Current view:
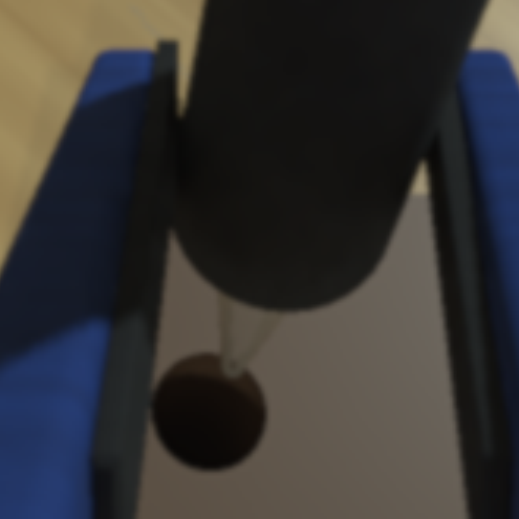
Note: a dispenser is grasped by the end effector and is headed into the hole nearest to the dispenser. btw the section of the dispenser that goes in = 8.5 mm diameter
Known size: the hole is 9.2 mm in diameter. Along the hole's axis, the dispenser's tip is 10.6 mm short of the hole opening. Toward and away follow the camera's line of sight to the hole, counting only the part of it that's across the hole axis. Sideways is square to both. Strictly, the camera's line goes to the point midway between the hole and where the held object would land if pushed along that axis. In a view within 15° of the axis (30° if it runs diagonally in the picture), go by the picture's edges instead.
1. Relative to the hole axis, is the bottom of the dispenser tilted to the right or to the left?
Right
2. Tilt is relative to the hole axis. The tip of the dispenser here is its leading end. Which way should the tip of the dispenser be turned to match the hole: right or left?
Left
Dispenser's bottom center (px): (233, 365)
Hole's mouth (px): (209, 411)
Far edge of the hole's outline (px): (235, 360)
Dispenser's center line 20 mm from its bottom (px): (268, 247)
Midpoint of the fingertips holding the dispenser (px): (301, 94)
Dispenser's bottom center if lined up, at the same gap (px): (233, 364)
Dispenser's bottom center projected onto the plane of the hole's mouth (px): (209, 412)
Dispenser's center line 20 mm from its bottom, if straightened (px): (287, 260)
